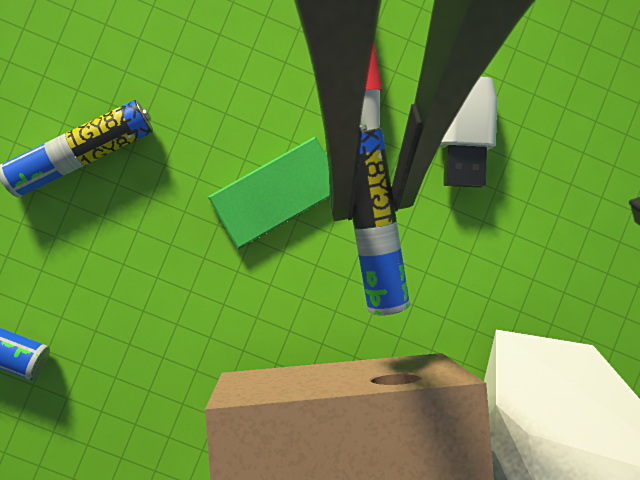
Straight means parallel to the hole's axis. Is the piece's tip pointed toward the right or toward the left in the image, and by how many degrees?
Toward the right, 5°
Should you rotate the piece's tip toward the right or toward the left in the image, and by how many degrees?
Toward the left, 5°
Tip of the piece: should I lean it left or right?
Left.
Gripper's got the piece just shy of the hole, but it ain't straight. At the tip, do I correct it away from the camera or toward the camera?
Toward
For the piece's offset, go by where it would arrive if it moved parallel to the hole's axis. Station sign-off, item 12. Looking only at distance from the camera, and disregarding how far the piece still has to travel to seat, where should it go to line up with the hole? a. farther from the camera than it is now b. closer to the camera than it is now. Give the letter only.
b
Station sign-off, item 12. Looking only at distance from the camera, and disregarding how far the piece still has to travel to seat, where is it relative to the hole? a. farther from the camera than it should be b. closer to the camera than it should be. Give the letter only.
a
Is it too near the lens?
No
